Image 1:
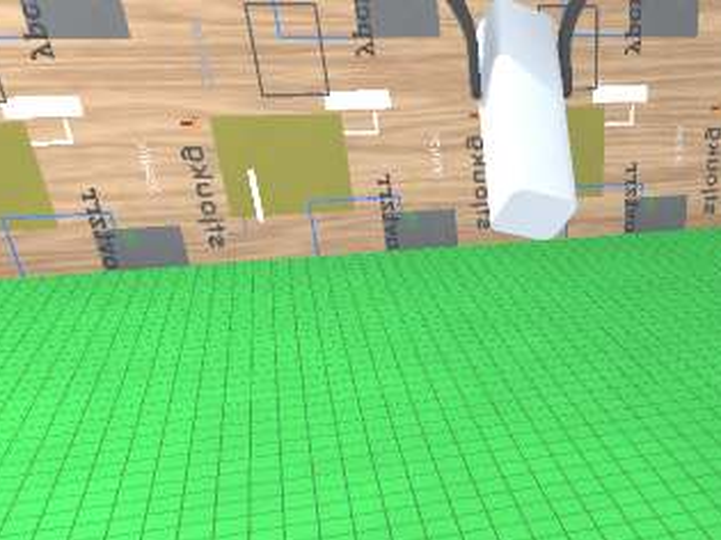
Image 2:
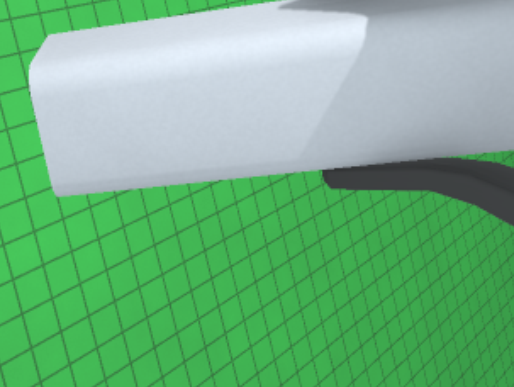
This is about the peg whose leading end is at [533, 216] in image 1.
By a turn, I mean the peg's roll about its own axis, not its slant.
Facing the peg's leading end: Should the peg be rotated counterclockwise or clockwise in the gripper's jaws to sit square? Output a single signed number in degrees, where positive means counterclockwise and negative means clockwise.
22
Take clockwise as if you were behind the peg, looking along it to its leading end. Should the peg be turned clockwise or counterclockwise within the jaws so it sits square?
clockwise
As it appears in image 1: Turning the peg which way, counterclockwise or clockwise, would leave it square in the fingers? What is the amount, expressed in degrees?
22° counterclockwise
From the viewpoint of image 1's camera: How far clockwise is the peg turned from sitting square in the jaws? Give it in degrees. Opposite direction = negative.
22
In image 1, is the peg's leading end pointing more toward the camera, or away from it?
toward
